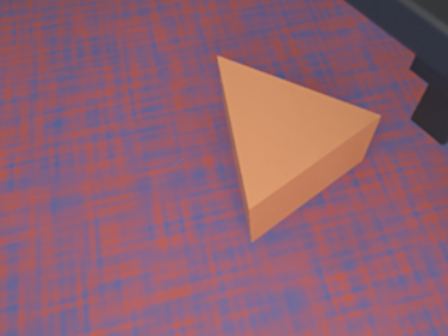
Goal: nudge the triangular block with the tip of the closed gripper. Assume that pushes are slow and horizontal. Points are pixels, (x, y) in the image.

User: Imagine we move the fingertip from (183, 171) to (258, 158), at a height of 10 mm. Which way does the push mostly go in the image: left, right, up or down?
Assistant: right

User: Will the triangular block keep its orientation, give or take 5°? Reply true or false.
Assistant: true
